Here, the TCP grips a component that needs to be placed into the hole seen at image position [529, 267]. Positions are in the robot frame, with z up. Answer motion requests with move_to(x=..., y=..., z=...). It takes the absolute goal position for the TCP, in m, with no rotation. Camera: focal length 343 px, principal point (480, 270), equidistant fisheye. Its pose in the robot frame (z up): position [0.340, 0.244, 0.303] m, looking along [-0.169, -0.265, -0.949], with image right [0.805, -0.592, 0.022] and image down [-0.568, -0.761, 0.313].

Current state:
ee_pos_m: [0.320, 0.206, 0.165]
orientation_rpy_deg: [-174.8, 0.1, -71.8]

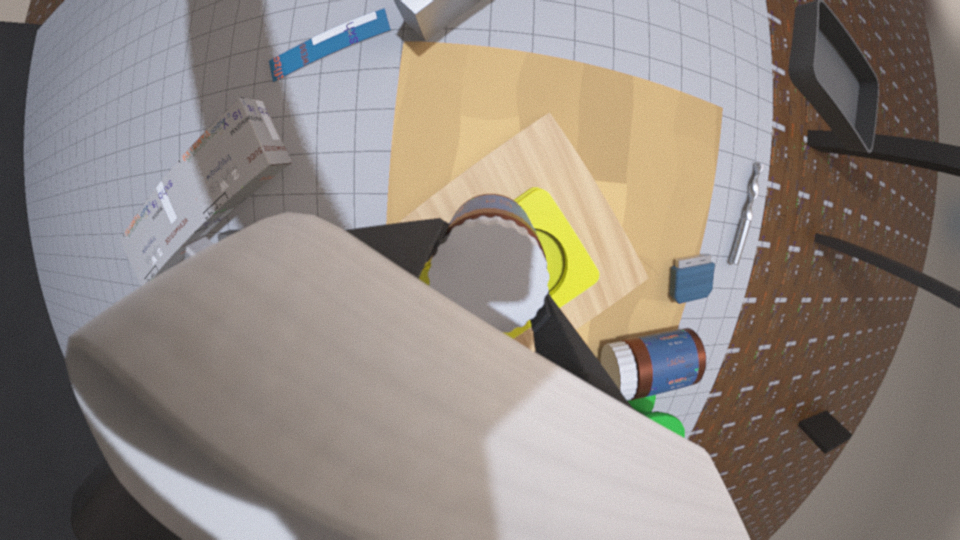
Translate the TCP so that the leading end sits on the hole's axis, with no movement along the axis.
move_to(x=0.326, y=0.175, z=0.165)
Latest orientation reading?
[-174.8, 0.1, -71.8]
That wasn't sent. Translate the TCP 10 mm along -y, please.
move_to(x=0.320, y=0.196, z=0.165)
